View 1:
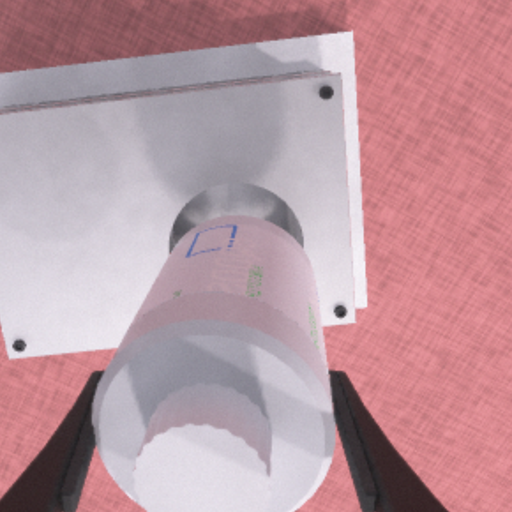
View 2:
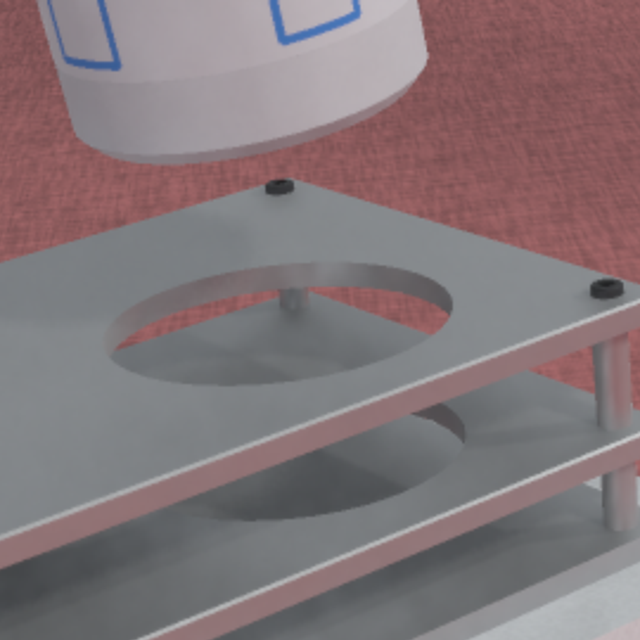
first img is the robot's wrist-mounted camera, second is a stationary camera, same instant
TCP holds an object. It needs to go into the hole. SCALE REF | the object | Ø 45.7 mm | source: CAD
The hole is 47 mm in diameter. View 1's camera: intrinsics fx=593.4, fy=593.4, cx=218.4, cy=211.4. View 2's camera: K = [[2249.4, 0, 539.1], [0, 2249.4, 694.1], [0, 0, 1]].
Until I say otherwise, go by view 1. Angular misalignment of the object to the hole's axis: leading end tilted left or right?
Right
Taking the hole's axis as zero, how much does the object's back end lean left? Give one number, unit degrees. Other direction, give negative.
6
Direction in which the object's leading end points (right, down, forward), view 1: [0.11, -0.26, 0.96]
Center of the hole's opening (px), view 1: (236, 248)
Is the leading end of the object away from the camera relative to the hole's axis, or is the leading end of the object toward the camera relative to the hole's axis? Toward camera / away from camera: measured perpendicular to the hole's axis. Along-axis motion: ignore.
Away
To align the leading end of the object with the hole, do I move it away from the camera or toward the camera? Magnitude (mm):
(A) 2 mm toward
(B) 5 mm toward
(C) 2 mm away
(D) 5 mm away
A
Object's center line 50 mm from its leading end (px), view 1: (222, 374)
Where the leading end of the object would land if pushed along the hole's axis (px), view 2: (284, 323)
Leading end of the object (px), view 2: (254, 103)
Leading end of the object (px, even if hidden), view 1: (238, 286)
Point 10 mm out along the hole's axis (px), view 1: (237, 258)
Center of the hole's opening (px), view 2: (278, 319)
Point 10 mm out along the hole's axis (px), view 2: (268, 247)
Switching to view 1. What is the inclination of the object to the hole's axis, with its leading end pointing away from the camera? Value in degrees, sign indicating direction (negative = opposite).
1
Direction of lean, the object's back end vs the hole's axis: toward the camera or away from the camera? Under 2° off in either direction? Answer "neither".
neither
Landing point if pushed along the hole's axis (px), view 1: (236, 253)
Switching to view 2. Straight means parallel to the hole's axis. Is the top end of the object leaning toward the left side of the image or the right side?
Left side
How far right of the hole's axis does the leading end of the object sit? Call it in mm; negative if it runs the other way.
1
